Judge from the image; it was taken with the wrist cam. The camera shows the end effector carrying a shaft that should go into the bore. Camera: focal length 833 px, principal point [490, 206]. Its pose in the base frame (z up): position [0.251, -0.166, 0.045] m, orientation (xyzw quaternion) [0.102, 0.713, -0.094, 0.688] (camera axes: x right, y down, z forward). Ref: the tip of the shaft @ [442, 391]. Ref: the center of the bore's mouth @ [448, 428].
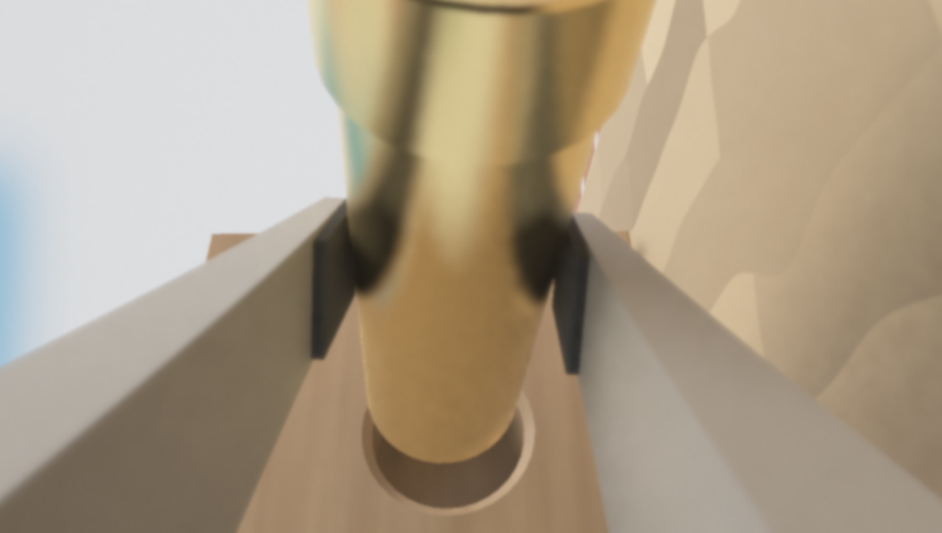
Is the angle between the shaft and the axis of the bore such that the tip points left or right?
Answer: left
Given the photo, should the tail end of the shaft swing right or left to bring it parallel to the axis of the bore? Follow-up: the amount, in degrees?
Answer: left, 3°
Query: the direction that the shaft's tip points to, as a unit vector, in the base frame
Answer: [0.95, 0.32, 0.06]
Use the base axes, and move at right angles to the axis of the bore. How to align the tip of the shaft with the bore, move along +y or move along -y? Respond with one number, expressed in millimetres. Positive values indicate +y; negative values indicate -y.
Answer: -0.5
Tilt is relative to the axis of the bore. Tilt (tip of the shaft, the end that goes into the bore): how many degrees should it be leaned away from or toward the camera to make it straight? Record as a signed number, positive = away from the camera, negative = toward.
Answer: -5°
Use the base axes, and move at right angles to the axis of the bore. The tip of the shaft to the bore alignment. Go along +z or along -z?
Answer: -z
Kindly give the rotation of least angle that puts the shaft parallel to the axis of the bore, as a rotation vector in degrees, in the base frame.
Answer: [-1, 3, 5]
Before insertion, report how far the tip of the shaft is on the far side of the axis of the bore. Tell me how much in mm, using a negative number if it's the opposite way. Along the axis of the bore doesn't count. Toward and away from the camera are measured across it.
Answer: -0.5
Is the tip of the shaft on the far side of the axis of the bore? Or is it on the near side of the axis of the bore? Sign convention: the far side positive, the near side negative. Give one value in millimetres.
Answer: -0.5
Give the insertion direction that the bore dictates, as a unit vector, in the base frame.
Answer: [0.92, 0.40, 0.00]
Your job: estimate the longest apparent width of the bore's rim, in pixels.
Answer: 154 px
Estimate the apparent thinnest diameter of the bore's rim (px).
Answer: 143 px
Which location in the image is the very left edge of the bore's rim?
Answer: [371, 432]
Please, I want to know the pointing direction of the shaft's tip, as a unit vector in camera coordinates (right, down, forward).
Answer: [-0.08, 0.57, 0.82]
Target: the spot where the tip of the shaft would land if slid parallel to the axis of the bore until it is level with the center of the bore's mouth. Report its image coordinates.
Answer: [444, 431]
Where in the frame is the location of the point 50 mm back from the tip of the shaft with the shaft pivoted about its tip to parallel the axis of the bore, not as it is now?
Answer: [435, 231]
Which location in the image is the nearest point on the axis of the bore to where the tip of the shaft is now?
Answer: [447, 388]
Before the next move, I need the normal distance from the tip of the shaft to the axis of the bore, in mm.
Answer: 1.0 mm
